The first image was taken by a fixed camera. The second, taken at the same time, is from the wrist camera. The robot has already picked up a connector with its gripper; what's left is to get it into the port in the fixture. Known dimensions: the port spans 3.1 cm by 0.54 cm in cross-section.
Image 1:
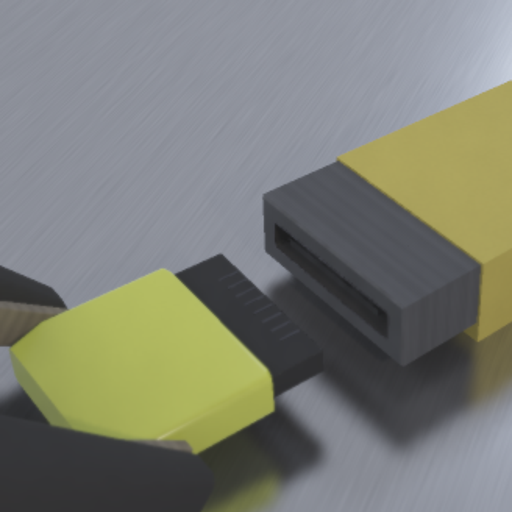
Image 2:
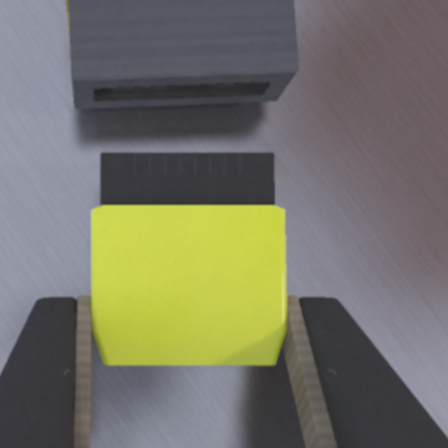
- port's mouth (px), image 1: (329, 278)
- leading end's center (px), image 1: (271, 309)
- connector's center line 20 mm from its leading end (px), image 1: (159, 365)
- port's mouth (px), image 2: (180, 91)
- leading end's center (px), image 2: (185, 155)
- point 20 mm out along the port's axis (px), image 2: (186, 201)
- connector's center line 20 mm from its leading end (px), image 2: (186, 268)
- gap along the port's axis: 11.8 mm
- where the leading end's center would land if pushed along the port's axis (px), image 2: (181, 91)
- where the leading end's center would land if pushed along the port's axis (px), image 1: (329, 279)
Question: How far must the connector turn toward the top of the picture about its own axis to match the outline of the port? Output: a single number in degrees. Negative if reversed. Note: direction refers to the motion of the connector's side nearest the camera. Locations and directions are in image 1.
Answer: -1
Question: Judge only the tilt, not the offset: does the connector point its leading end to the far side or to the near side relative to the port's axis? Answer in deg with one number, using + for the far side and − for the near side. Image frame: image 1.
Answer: -3
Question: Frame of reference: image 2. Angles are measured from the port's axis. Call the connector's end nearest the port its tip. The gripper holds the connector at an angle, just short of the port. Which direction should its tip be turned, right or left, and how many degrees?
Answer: Left, 3 degrees
